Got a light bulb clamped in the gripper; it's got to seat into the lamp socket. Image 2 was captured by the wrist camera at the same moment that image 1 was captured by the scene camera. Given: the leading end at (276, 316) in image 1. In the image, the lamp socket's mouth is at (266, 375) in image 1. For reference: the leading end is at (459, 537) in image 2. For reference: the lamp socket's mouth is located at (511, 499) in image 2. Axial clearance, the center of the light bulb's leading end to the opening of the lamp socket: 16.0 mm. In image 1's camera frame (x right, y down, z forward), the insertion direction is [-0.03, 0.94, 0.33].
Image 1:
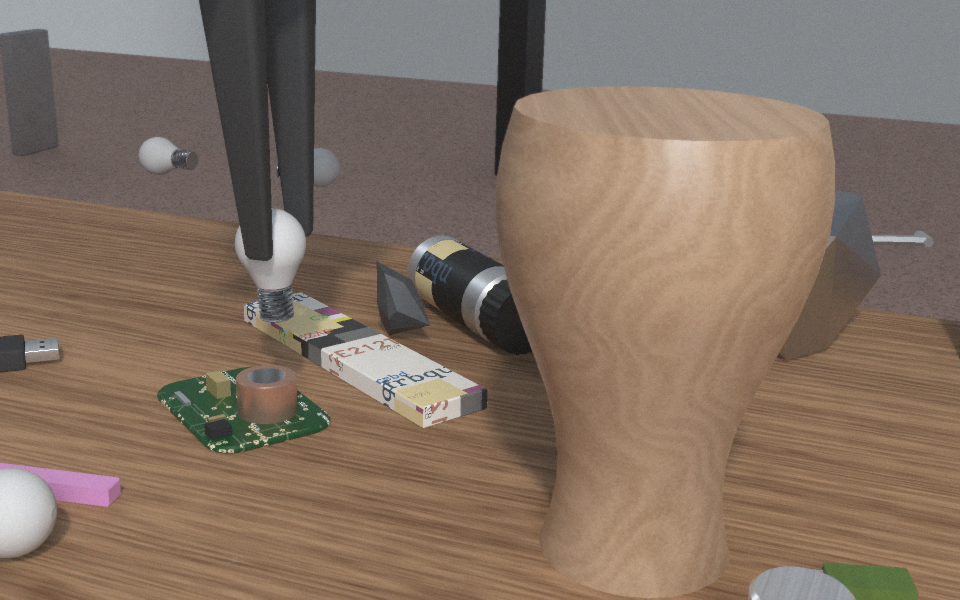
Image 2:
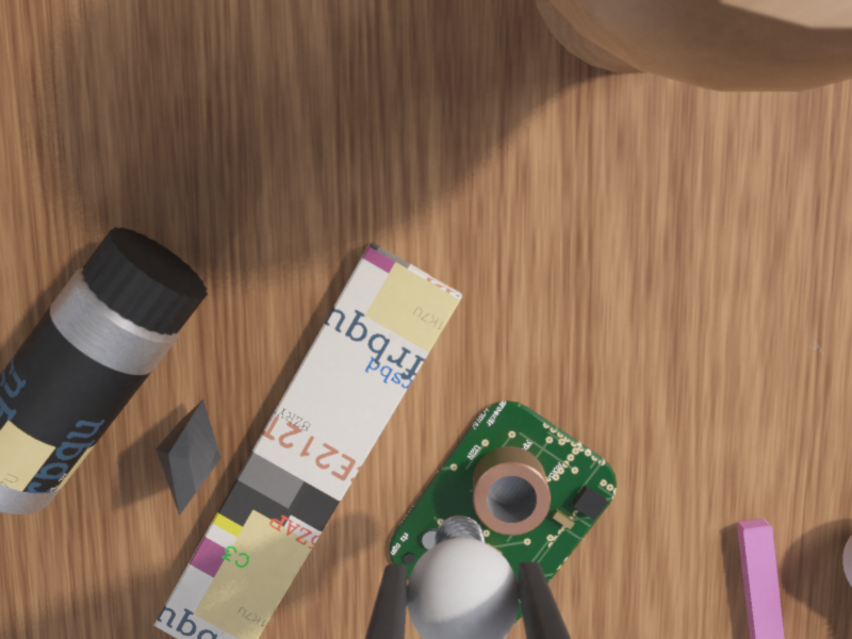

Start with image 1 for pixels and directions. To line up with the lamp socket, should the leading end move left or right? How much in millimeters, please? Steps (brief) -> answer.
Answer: Leading end at (276, 316), lamp socket at (266, 375)
Gap along the axis ≈ 16.0 mm
Pushed straight in, it lands at (278, 360)
Its miss has a component of 12.7 px right
Scale that way ≈ 3.0 px/mm
Offset = 12.7 / 3.0 = 4.2 mm
Answer: Left, 4.2 mm
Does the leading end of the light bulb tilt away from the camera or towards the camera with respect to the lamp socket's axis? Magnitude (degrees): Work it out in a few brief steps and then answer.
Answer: Leading end at (276, 316)
20 mm back along its center line: (272, 261)
If it were straight, that would be at (274, 260)
The difference has a component of 0.2 px towards the camera
At about 0.89 px/mm, that's 0.2 / 0.89 = 0.2 mm
Its back end leans asin(0.2 / 20) = 1° that way, so its leading end points away from the camera
Answer: Away, 1 degree
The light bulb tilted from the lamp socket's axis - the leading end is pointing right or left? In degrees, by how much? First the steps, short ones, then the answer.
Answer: Leading end at (276, 316)
20 mm back along its center line: (272, 261)
If it were straight, that would be at (274, 260)
The difference has a component of 2.8 px left
At about 3.04 px/mm, that's 2.8 / 3.04 = 0.9 mm
Its back end leans asin(0.9 / 20) = 3° that way, so its leading end points right
Answer: Right, 3 degrees
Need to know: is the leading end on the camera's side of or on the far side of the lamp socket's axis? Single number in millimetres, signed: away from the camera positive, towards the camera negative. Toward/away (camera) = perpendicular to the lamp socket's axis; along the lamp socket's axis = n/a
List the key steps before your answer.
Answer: Image 1: leading end at (276, 316), lamp socket at (266, 375)
Image 2: leading end at (459, 537), lamp socket at (511, 499)
Let g be the gap along the axis, d the offset away from image 1's camera, and s the offset to the right in image 1
s ≈ 4.2 mm
In image 1 it looks 19.9 mm out along the axis: 0.92 g + 0.39 d = 19.9
In image 2 it looks -13.8 mm across the axis (right is positive): -0.92 d - 0.39 s = -13.8
Solving: g = 16.0 mm, d = 13.2 mm
Answer: 13.2
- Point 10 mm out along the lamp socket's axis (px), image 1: (265, 347)
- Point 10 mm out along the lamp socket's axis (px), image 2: (514, 515)
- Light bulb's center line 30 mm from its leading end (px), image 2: (463, 606)
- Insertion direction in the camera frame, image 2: [0.05, -0.17, 0.98]
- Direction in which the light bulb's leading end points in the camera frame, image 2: [0.02, -0.20, 0.98]
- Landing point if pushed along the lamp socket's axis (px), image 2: (459, 510)
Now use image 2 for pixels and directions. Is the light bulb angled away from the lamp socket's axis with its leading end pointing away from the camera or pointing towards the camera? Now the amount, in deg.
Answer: Towards, 2 degrees
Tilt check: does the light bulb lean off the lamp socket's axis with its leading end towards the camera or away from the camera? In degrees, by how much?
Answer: Towards, 2 degrees
